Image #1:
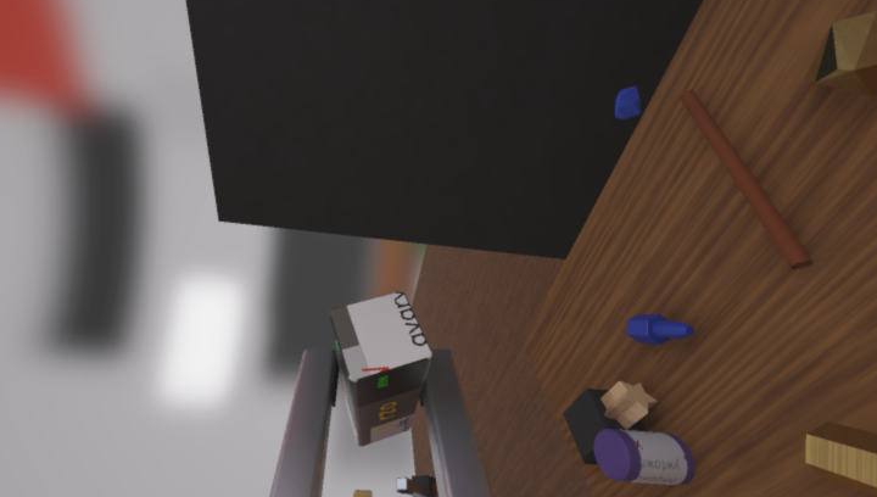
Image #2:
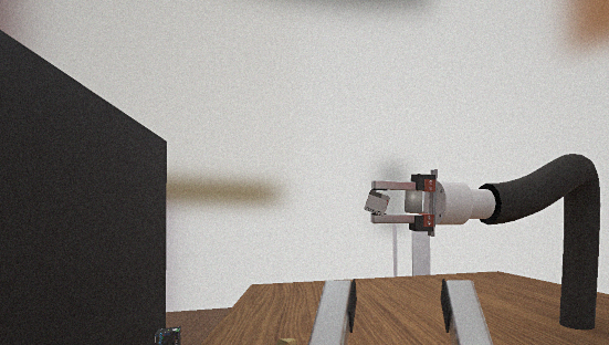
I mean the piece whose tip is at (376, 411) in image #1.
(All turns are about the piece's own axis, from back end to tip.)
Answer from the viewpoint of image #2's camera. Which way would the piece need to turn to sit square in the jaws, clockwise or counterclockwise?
counterclockwise
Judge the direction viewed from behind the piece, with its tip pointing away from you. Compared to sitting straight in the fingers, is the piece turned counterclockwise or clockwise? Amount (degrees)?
counterclockwise, 18°
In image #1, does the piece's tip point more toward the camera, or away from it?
away
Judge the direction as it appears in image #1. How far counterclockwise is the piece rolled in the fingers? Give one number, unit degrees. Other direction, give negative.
18
